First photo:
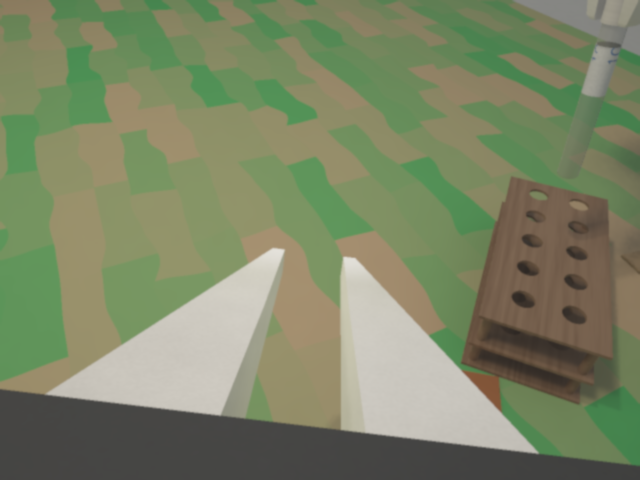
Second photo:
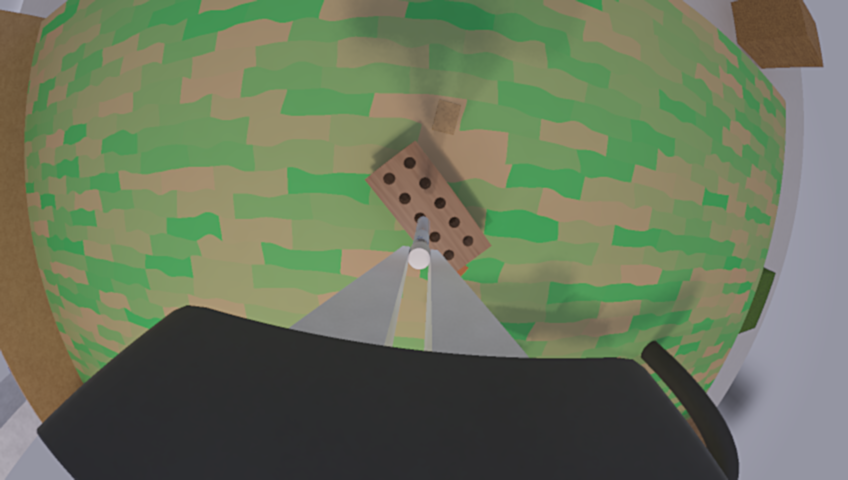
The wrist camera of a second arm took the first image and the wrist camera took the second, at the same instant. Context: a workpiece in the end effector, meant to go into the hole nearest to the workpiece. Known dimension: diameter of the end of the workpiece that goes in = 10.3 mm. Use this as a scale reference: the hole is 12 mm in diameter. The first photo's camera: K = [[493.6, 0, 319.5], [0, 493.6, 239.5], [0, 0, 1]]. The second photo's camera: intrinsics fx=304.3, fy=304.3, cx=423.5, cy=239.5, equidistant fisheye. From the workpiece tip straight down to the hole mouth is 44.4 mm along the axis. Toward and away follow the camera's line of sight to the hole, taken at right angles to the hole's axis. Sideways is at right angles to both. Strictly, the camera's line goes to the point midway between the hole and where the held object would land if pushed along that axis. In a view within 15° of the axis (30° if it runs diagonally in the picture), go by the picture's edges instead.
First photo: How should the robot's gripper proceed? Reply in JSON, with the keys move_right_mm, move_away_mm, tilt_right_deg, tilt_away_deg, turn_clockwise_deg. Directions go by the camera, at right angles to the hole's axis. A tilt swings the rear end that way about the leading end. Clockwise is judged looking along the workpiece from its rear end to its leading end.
{"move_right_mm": -3.0, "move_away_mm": -5.5, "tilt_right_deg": 5, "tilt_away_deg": -3, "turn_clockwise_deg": 0}
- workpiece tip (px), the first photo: [567, 174]
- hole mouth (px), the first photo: [532, 240]
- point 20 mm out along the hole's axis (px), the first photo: [543, 214]
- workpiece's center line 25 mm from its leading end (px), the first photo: [581, 130]
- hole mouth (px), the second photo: [420, 218]
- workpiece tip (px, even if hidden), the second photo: [423, 222]
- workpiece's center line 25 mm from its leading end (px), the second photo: [422, 229]
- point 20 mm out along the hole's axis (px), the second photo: [421, 222]
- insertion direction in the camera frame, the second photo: [-0.08, -0.29, 0.95]
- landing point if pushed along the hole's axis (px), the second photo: [420, 211]
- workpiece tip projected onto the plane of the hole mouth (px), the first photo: [539, 237]
